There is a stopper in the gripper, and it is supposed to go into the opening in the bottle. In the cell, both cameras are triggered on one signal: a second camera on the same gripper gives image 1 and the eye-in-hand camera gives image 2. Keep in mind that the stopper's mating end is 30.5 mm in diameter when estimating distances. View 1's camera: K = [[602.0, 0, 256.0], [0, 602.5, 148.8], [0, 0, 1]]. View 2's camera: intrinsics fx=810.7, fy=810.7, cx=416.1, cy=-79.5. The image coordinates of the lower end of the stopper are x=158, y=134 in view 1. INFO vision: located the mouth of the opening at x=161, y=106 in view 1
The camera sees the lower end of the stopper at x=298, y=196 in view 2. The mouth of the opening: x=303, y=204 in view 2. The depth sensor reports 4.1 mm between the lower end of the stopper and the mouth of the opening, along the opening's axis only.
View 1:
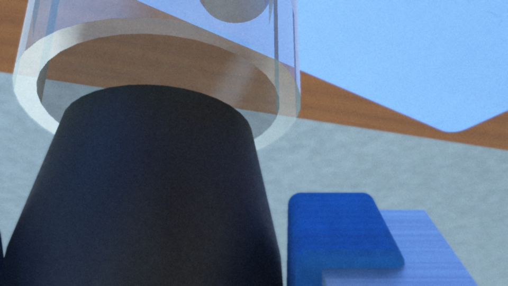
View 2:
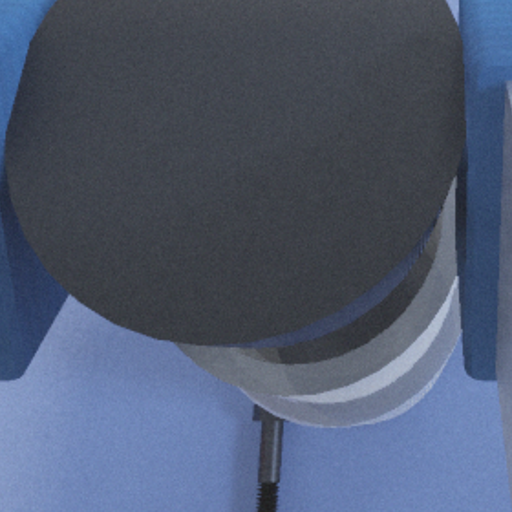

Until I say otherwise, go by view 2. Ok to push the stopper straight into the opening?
Yes. It's lined up and straight, so slide it straight in.

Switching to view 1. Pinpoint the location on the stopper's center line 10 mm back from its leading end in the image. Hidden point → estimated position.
x=152, y=208

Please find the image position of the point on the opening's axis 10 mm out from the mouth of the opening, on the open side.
x=155, y=176

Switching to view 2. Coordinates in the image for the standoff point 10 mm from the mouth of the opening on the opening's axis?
x=291, y=182

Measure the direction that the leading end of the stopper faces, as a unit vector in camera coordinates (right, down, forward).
[0.00, 0.52, 0.85]

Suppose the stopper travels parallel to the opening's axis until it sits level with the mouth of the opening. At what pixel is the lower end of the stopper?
x=303, y=204

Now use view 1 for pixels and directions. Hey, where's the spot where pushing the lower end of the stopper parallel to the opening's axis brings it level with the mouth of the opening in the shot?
x=161, y=105
